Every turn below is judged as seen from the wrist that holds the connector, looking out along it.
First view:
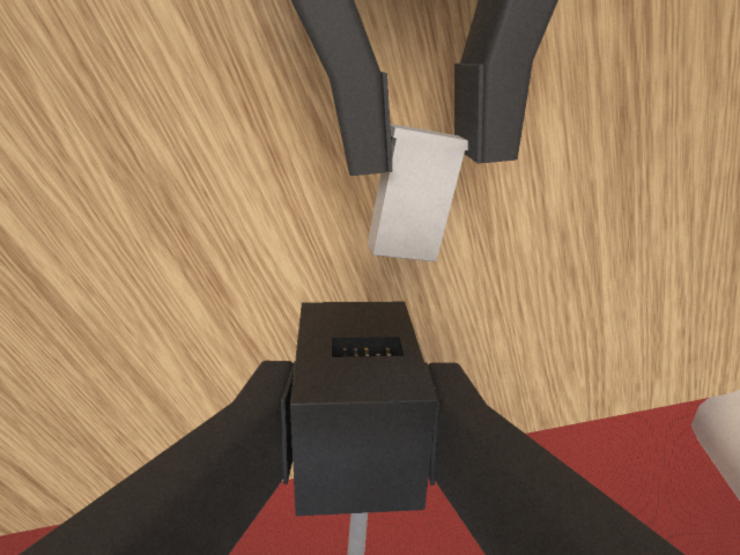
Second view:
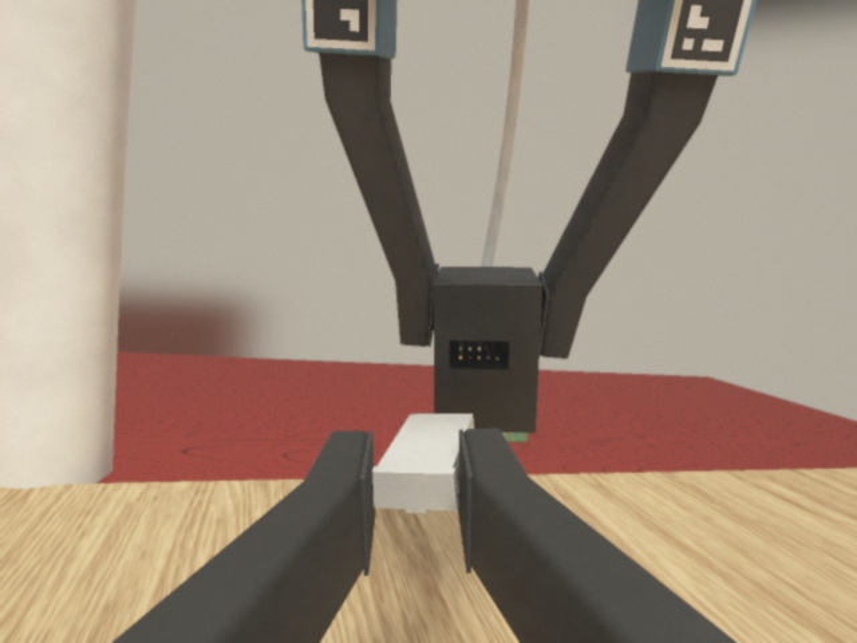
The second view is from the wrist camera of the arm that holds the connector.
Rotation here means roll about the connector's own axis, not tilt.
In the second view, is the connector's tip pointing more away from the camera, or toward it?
Away

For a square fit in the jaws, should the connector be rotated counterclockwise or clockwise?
Clockwise
